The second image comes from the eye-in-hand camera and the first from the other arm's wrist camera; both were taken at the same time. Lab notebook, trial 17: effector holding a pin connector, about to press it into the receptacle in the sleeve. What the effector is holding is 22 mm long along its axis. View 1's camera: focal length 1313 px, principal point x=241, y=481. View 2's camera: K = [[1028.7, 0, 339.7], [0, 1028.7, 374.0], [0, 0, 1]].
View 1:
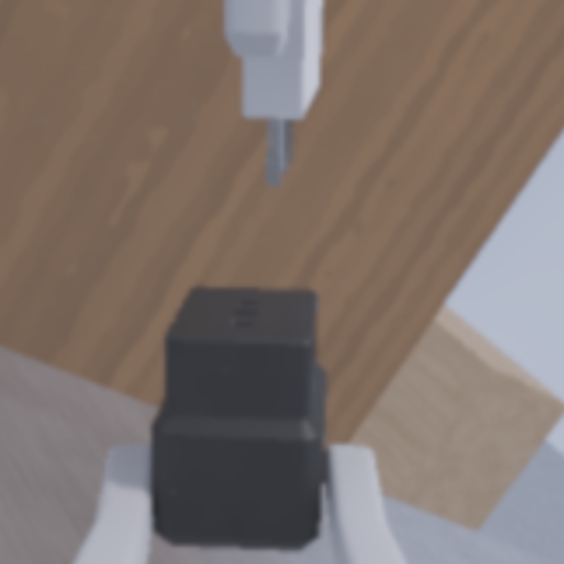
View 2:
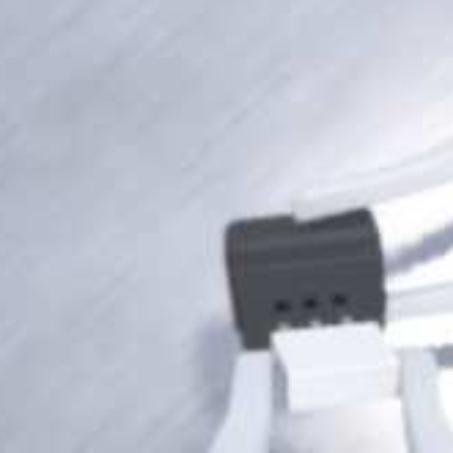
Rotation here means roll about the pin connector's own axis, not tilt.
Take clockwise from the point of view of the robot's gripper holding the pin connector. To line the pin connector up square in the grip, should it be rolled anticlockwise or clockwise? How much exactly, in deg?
0 deg
